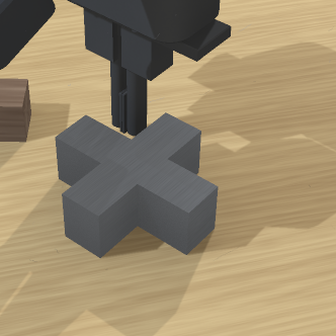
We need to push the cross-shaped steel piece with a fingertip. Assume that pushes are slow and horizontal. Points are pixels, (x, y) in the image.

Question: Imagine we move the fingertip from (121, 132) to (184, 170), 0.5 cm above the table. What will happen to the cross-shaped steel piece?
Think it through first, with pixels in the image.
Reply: In the image, it goes mostly right.
The center of mass is at (134, 182). Projected to the push's height, it's at (134, 194).
The push's line passes above the center of mass.
Pushing right, above the center of mass, turns it clockwise.
Answer: It slides, and turns clockwise by about 35° (seen from above).
